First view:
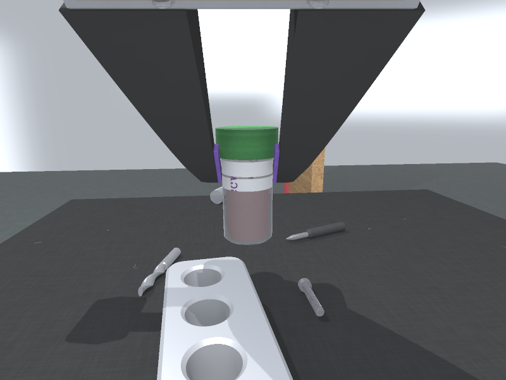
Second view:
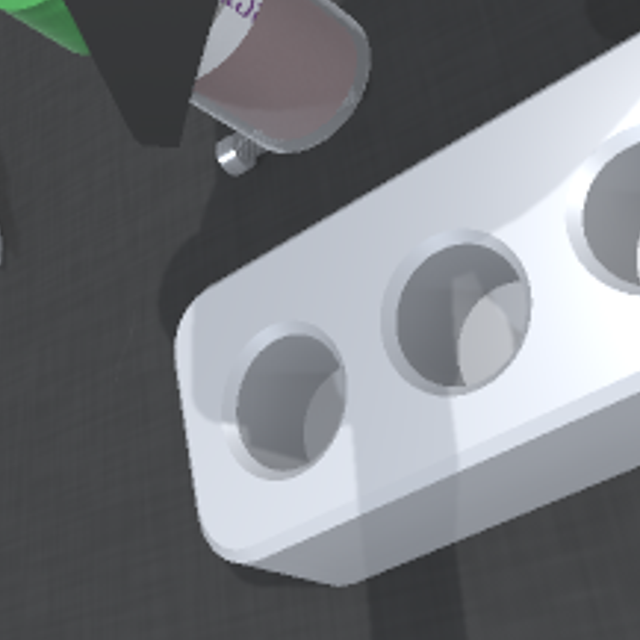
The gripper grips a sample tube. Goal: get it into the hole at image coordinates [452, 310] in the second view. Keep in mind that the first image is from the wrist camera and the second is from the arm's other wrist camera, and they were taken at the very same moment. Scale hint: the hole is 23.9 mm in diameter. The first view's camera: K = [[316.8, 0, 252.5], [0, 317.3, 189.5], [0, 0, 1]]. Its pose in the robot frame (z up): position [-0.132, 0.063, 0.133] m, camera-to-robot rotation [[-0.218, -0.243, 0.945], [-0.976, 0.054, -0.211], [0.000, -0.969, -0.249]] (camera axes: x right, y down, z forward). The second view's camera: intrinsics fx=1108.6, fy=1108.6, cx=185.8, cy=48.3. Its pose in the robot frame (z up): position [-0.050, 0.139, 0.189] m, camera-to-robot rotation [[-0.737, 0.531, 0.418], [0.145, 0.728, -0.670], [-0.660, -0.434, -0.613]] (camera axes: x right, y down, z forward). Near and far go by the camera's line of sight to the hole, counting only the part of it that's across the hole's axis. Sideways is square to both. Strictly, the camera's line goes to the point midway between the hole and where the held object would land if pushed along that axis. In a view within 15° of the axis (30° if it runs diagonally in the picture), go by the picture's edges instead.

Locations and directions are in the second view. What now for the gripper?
Move the sample tube 17.9 mm down in the image and 12.7 mm toward the camera. Then push it straight in.
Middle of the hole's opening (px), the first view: [207, 309]
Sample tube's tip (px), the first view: [248, 235]
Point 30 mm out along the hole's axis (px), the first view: [205, 257]
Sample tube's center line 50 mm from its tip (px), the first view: [246, 131]
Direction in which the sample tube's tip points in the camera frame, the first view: [0.01, 0.97, 0.25]
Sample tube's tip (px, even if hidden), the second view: [307, 83]
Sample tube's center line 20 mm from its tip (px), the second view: [222, 23]
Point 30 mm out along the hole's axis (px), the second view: [347, 251]
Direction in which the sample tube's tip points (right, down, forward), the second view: [0.66, 0.43, 0.62]
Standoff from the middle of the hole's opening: 42.8 mm
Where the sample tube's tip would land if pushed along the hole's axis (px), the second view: [454, 185]
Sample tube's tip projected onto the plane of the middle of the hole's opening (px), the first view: [248, 312]

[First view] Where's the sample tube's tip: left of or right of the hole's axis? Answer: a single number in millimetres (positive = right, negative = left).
21.3

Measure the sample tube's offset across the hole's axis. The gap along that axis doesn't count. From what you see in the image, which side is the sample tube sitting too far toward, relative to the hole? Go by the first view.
The right
